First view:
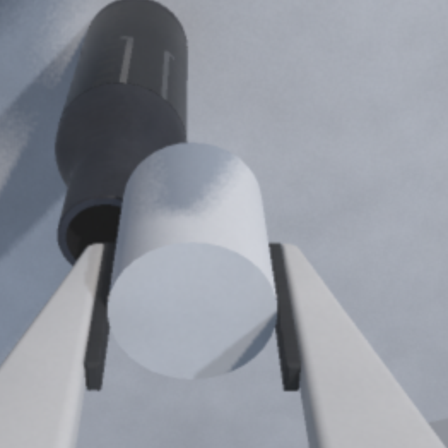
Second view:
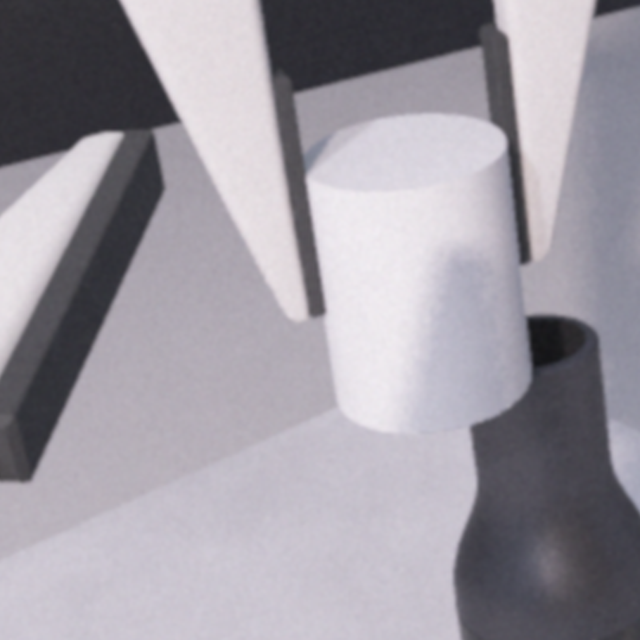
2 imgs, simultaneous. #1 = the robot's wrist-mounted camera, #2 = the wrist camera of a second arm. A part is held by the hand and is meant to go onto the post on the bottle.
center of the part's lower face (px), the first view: [192, 205]
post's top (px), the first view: [107, 240]
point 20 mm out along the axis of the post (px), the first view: [96, 311]
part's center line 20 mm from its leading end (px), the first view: [192, 272]
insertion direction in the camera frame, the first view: [0.01, -0.58, 0.82]
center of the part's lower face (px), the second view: [434, 385]
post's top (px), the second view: [529, 343]
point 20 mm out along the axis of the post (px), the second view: [511, 196]
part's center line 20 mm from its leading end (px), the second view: [414, 234]
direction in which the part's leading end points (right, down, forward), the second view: [0.06, 0.92, 0.40]
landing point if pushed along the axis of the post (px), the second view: [436, 399]
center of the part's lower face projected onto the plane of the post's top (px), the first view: [192, 199]
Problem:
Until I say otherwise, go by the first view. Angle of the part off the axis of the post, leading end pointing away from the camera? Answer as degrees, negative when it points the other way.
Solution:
2
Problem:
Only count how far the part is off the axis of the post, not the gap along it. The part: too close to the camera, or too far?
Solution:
Too close
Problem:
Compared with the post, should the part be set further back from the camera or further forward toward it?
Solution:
Further back
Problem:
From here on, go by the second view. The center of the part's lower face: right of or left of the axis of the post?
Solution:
left
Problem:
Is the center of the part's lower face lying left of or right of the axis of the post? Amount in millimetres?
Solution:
12 mm left
